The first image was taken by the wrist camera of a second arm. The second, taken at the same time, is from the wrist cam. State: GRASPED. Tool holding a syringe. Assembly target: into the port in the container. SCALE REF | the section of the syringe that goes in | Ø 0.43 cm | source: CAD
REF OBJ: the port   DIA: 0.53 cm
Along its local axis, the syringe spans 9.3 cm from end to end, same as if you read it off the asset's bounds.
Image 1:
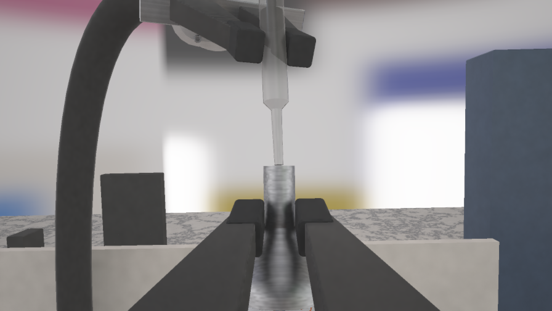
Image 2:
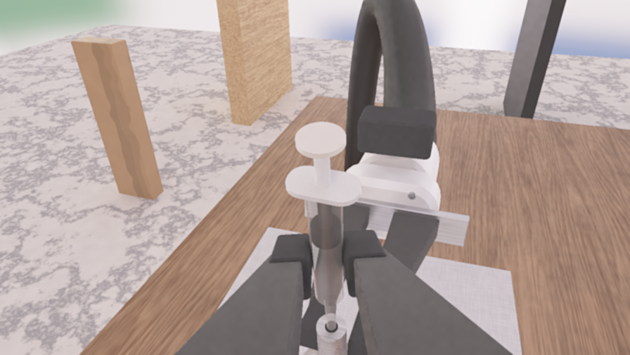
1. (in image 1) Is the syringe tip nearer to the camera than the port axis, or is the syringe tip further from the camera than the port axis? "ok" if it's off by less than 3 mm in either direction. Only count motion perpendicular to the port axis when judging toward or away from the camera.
ok

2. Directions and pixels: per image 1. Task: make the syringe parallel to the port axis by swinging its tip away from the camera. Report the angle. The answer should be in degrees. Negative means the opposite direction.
5.8

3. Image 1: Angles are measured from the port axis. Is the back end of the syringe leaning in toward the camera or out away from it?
away

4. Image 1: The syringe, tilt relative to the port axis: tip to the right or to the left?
Right

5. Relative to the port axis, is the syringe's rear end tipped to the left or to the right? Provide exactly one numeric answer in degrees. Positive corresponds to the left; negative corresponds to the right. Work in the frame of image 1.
1.8

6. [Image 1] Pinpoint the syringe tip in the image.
(278, 164)

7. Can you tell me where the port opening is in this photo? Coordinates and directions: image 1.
(279, 165)

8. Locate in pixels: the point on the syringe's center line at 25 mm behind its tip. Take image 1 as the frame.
(275, 100)

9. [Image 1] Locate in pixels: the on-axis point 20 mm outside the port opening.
(278, 112)

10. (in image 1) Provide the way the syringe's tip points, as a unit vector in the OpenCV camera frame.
[0.05, 0.99, -0.13]

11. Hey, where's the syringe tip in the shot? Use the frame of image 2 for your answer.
(331, 326)

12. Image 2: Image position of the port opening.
(331, 326)

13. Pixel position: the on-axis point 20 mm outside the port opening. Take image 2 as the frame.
(329, 294)

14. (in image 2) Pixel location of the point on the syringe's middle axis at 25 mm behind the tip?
(329, 291)

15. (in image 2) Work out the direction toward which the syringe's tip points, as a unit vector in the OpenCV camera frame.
[0.06, 0.72, 0.69]

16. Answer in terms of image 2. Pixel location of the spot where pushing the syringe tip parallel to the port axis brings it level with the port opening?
(331, 326)

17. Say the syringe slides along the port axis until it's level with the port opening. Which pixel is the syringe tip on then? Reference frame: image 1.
(278, 165)
